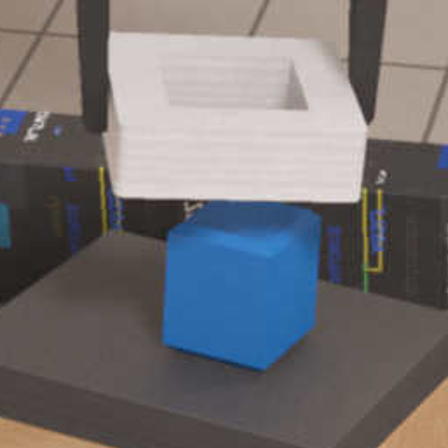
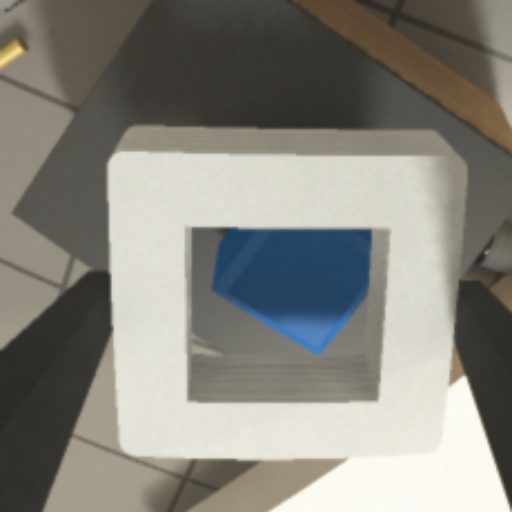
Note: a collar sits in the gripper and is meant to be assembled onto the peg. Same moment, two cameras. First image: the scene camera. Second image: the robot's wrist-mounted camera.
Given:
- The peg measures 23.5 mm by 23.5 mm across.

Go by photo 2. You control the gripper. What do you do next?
Turn the collar 33 degrees clockwise, as seen from its back end. Shift the collar 3.8 mm right and 5.7 mm away from the camera. Then slide it straight on.
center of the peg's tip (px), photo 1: (246, 215)
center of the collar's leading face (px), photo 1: (225, 149)
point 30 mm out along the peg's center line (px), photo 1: (253, 80)
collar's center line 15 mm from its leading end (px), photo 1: (231, 82)
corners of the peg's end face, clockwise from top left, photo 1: (181, 222), (225, 189), (309, 209), (267, 243)
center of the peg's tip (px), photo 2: (304, 279)
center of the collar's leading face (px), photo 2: (280, 278)
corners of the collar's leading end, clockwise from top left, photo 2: (122, 124), (444, 129), (422, 404), (131, 404)
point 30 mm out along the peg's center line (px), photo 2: (312, 357)
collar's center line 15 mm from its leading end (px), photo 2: (285, 319)
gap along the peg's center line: 12.5 mm
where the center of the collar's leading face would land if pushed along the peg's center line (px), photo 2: (279, 251)
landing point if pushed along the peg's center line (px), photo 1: (222, 205)
